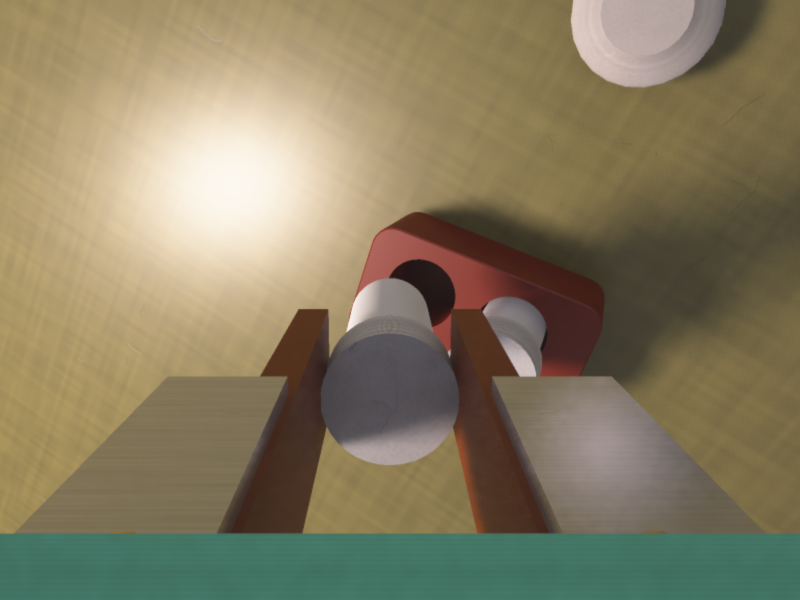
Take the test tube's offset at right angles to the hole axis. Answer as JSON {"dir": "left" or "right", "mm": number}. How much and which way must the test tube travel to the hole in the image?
{"dir": "left", "mm": 1.3}

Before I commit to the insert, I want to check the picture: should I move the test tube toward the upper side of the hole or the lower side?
Move it toward the lower side in the picture.

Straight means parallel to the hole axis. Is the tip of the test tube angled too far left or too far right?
Too far left

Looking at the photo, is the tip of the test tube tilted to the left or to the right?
To the left.

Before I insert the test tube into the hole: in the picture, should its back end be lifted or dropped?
Dropped

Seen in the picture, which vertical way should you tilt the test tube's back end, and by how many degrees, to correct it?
Down, 5°

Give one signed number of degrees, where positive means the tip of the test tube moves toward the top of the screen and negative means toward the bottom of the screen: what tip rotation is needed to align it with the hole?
5
